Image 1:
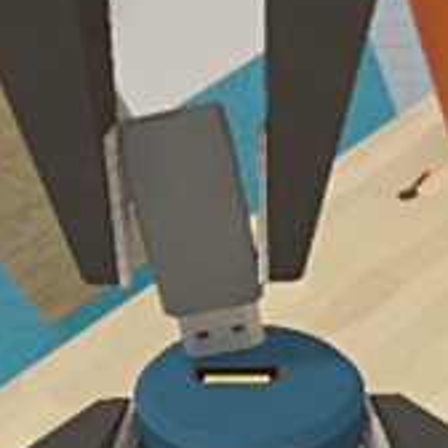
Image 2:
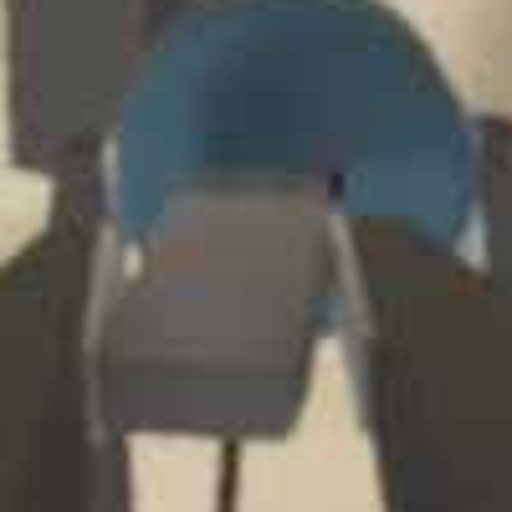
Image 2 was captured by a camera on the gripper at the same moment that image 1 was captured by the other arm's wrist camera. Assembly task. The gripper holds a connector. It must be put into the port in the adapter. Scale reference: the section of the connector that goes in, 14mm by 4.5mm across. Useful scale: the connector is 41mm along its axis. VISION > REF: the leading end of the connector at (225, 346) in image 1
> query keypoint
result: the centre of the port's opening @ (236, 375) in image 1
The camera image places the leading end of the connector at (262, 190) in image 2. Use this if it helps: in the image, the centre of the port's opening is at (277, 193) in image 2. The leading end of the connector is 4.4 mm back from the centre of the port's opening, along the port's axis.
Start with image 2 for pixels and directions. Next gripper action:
Tilt the connector's tail end 10.2 degrees right, pivoting on its leading end. Move the connector 1.6 mm right and 2.5 mm farther from the camera. Then slide it straight in.
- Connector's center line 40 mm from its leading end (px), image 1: (169, 117)
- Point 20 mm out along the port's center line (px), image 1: (233, 269)
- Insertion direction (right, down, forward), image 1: [0.01, 0.89, 0.45]
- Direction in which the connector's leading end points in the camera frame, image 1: [0.19, 0.87, 0.45]
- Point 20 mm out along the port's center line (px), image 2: (289, 277)
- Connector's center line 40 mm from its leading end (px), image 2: (196, 397)
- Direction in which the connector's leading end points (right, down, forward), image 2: [0.17, -0.31, 0.94]
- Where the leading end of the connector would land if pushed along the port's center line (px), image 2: (260, 174)
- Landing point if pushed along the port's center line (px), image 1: (226, 368)
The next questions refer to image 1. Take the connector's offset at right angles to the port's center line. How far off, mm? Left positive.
1.8 mm
